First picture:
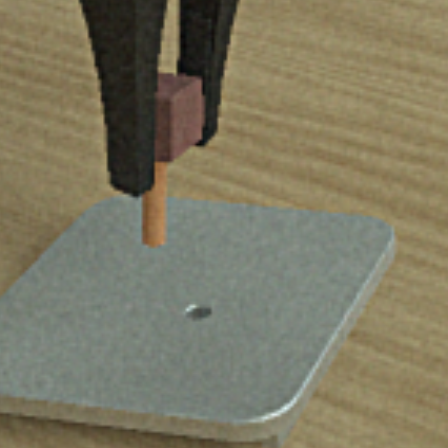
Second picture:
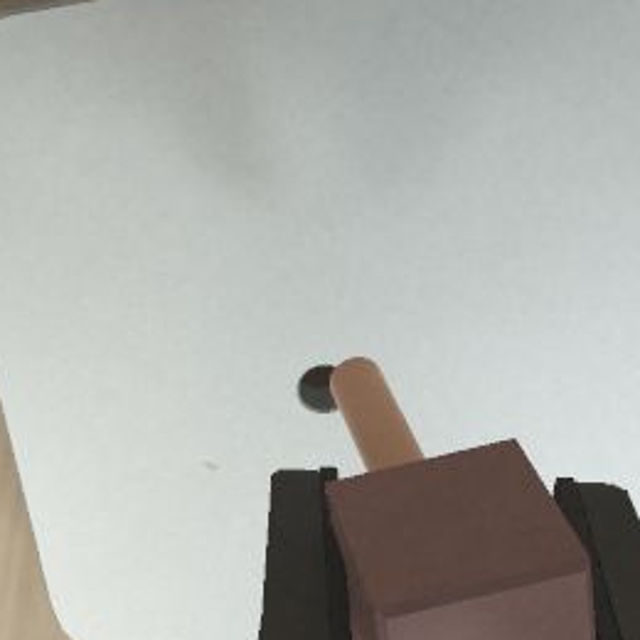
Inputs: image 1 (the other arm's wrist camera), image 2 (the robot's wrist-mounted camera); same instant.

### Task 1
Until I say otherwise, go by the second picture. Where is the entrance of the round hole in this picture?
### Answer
(324, 389)

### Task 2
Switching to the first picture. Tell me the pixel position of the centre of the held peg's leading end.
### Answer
(154, 243)

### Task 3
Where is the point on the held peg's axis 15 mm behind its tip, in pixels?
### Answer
(154, 165)

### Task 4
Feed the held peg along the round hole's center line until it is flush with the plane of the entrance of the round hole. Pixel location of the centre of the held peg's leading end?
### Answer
(160, 301)

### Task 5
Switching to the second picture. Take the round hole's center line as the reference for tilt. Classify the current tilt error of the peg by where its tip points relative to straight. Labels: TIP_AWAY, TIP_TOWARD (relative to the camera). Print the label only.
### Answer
TIP_TOWARD

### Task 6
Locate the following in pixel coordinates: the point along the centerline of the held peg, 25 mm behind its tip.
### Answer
(463, 607)

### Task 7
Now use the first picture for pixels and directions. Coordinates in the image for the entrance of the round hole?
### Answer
(198, 312)

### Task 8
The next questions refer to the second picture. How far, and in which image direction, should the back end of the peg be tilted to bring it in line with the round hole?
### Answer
7° to the left

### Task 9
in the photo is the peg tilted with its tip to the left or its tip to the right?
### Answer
left

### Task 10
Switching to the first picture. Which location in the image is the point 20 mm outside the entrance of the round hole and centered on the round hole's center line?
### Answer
(187, 213)

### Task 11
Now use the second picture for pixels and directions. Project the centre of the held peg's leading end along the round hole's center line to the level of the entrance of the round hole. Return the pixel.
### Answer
(334, 302)

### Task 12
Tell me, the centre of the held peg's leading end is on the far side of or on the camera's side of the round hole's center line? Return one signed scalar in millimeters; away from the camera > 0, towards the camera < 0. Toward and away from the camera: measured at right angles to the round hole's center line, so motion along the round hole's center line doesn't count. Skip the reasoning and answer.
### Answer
-8

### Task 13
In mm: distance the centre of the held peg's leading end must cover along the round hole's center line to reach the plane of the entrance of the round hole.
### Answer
12 mm

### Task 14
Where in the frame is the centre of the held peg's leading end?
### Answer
(353, 376)
